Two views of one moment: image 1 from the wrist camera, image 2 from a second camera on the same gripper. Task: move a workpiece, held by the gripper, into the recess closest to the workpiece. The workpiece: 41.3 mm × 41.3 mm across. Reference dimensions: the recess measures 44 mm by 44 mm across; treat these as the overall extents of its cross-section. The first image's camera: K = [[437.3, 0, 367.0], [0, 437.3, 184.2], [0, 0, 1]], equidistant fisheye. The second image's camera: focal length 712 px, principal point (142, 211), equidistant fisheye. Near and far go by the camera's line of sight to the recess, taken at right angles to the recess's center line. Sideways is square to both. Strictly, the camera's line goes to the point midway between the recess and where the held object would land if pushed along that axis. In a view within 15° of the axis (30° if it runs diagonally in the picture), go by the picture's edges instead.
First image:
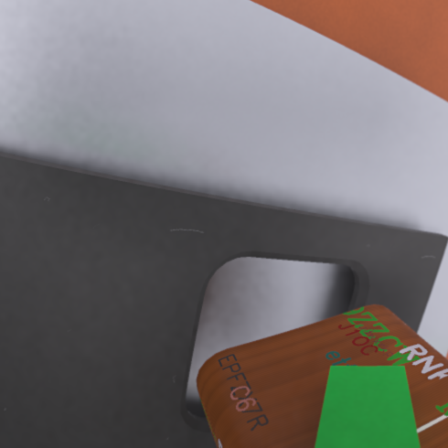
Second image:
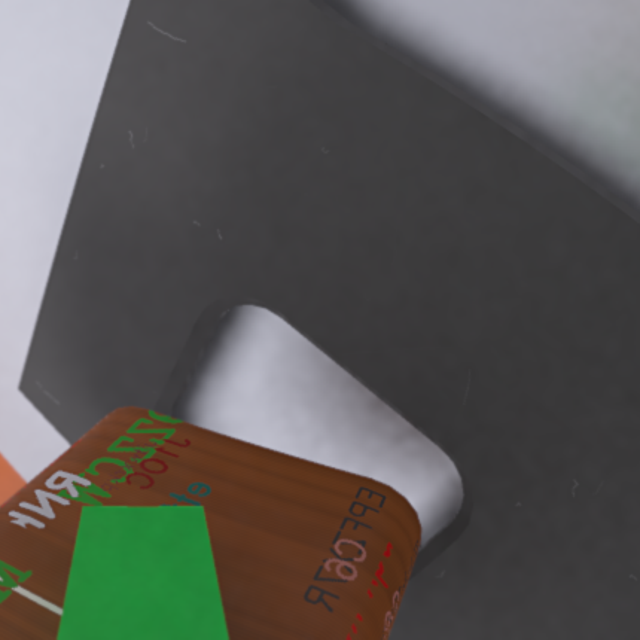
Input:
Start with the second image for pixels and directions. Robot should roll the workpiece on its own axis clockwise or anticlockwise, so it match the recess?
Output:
clockwise
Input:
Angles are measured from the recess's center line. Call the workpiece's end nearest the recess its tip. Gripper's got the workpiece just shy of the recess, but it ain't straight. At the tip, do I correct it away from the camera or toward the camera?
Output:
Toward
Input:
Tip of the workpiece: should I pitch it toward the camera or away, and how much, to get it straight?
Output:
Toward, 5.3°
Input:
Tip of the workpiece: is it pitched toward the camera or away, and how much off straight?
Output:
Away, 5.3°
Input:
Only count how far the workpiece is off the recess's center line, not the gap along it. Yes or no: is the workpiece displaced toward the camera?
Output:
Yes
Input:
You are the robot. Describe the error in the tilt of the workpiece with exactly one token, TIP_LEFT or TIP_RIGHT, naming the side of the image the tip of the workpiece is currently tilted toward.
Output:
TIP_LEFT
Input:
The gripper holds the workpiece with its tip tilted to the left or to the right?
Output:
The tip is tilted to the left.
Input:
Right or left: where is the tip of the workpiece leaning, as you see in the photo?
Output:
left
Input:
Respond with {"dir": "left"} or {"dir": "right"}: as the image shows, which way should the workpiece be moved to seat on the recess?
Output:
{"dir": "left"}
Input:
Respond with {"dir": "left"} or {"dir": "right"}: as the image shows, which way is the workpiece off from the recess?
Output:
{"dir": "right"}
